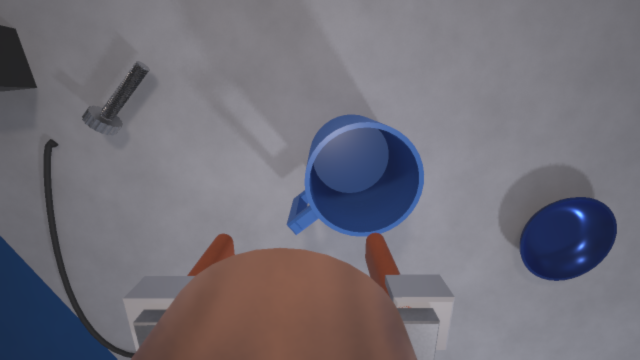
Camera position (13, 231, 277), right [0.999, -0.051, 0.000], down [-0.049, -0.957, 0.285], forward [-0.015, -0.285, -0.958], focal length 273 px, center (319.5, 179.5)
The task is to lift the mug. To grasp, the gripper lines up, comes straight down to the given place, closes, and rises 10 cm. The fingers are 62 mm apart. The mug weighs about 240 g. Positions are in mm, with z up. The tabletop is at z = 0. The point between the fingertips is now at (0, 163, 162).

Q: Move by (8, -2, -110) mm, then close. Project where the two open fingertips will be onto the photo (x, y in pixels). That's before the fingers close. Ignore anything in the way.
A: (282, 183) and (354, 183)

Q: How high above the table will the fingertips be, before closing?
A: 52 mm

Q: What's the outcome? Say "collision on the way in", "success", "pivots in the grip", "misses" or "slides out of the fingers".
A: success

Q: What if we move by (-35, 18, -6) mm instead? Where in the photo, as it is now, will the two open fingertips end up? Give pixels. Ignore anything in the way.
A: (162, 213) and (291, 212)

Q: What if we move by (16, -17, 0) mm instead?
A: (271, 278) and (397, 277)

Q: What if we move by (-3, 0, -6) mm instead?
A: (231, 243) and (356, 242)

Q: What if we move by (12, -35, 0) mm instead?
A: (268, 309) and (389, 308)

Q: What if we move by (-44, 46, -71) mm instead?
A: (192, 137) and (283, 136)

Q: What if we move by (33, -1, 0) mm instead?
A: (303, 247) and (434, 246)

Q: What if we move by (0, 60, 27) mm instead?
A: (183, 128) and (378, 127)
